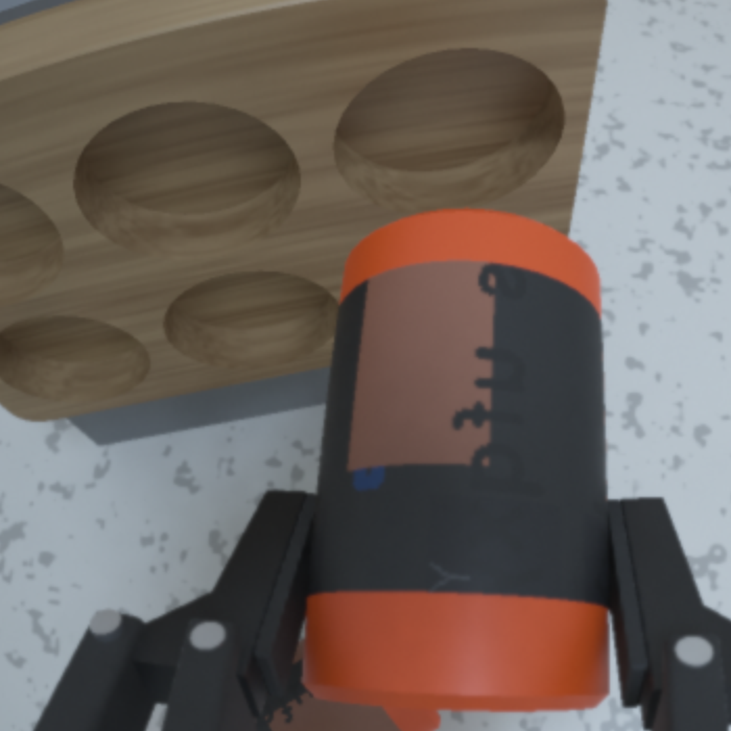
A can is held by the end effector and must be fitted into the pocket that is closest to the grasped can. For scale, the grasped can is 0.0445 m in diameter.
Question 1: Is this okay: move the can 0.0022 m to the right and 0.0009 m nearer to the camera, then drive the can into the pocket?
Not yet. Swing the can's tail end 14° to the right, pivoting on its leading end. Then make that move, and slide it straight in.
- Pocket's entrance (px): [451, 139]
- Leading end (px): [472, 277]
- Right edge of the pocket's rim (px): [564, 114]
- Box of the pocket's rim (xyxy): [333, 48, 564, 214]
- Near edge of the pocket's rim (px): [430, 52]
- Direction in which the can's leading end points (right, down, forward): [0.01, -0.91, 0.42]
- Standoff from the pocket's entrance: 0.0323 m
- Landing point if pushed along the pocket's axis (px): [440, 145]
